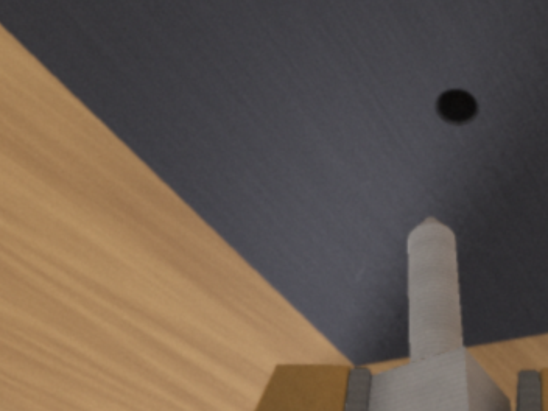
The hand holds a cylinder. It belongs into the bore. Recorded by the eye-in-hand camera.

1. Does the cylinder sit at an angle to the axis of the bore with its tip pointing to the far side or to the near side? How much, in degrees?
Far side, 3°
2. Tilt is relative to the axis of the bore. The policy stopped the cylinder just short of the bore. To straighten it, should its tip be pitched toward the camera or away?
Its tip should be pitched toward the camera.
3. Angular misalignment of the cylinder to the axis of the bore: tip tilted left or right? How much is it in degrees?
Left, 11°
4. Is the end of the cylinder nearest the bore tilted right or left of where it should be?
left
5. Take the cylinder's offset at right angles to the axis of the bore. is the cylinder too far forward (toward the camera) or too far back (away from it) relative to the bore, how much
too far forward, 5.4 mm
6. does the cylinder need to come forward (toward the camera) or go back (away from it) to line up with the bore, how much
back, 5.4 mm
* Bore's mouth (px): (456, 107)
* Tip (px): (430, 220)
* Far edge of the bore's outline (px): (453, 123)
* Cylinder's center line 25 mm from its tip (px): (438, 393)
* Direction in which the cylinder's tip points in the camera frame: [0.00, -0.80, 0.59]
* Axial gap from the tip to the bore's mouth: 29.0 mm
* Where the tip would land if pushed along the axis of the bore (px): (463, 77)
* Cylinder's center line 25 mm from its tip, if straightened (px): (390, 394)
